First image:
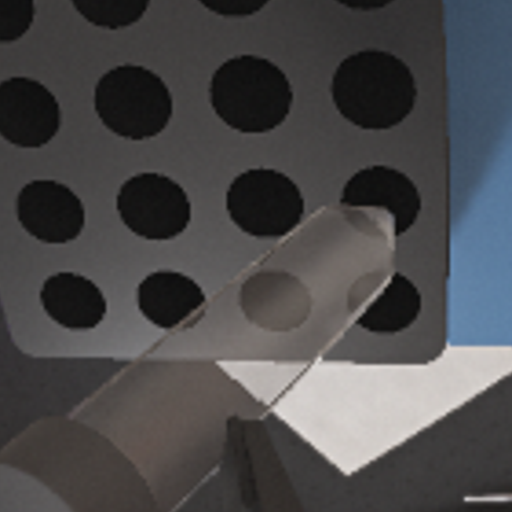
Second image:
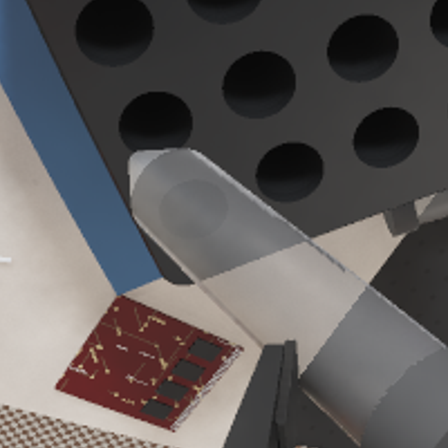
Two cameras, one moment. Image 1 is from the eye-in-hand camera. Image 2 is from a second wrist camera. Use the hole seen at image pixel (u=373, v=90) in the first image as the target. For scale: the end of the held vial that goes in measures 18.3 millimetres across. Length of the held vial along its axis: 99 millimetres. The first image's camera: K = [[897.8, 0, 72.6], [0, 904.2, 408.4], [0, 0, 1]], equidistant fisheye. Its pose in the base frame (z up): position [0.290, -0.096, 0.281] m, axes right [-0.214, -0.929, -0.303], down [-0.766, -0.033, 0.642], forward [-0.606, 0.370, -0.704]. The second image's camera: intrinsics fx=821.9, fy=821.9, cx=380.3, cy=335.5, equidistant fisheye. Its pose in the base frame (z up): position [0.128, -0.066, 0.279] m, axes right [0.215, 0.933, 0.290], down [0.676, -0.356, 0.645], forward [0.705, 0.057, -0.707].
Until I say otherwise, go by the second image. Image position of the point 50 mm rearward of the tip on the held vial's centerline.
[267, 276]
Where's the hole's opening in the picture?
[155, 125]
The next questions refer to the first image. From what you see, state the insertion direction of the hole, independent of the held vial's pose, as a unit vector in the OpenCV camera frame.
[0.30, -0.64, 0.70]
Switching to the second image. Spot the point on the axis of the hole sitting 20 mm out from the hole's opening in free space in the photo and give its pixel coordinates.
[161, 162]
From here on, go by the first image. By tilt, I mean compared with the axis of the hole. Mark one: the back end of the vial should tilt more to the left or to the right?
right
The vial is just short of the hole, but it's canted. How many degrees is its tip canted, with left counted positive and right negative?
-22°
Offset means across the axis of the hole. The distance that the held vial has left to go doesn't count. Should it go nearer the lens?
Yes
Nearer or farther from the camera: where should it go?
nearer
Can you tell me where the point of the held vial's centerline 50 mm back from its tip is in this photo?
[251, 342]
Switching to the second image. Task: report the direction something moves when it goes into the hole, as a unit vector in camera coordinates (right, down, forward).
[-0.29, -0.65, 0.71]
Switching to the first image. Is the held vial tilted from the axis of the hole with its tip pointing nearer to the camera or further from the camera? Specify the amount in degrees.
further, 3 deg
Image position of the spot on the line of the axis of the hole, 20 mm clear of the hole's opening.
[372, 124]
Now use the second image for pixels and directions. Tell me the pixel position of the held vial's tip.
[138, 161]
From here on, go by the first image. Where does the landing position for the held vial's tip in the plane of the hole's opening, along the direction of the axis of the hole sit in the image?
[385, 139]
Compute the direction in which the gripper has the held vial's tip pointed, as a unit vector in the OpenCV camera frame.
[0.64, -0.52, 0.57]
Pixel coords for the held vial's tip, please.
[382, 218]
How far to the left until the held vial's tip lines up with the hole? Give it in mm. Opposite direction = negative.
+2.9
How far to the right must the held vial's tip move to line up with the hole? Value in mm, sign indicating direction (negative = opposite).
-2.9
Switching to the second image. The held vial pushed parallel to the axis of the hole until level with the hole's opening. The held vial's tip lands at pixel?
[131, 88]
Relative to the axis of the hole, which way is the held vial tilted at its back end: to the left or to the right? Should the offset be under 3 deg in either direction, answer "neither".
right
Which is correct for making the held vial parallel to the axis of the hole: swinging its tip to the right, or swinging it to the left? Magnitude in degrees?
right, 22 deg
